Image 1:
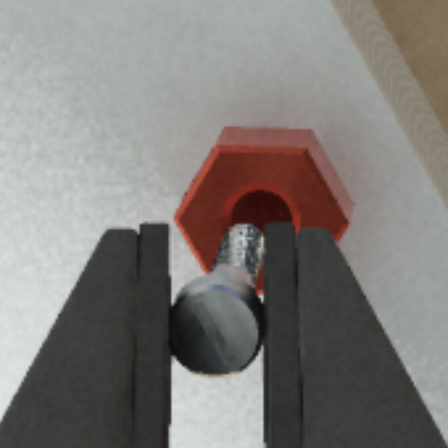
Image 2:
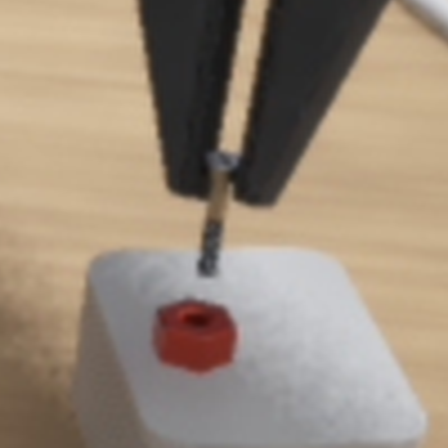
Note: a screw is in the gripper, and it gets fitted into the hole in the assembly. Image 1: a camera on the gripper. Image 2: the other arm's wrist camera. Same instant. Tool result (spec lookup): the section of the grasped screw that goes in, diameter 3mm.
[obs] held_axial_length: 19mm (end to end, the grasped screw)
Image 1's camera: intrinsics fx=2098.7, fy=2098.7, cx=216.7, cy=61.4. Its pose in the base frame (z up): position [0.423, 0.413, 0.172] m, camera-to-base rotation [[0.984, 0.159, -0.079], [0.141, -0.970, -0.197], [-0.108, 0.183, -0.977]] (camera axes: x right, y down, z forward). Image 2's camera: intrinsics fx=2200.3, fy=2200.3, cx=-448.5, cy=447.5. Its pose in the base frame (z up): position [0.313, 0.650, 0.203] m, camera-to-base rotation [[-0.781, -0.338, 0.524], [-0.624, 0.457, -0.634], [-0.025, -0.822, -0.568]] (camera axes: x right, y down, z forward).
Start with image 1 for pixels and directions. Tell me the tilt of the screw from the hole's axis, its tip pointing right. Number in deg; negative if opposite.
-0.2

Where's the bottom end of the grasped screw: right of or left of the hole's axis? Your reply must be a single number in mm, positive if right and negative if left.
-1

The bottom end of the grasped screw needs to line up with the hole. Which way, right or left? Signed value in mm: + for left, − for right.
-1

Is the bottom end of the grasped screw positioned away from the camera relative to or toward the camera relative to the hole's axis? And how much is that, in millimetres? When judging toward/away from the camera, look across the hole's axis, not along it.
0 mm

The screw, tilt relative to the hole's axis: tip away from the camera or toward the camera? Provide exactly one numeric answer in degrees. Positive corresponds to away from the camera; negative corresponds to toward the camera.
-0.1

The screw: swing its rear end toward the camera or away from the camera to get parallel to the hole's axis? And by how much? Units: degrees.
Toward, 0.1°
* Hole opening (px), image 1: (260, 222)
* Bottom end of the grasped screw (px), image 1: (244, 244)
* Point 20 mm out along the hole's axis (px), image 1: (231, 307)
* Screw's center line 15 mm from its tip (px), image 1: (220, 313)
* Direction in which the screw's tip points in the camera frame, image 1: [0.11, -0.19, 0.98]
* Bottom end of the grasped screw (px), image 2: (206, 273)
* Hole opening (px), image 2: (197, 316)
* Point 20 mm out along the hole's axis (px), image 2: (216, 197)
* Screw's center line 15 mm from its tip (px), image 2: (221, 182)
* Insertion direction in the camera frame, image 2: [0.03, 0.82, 0.57]
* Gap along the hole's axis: 8 mm
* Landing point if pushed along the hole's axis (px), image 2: (198, 319)
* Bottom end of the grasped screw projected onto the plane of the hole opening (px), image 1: (255, 214)
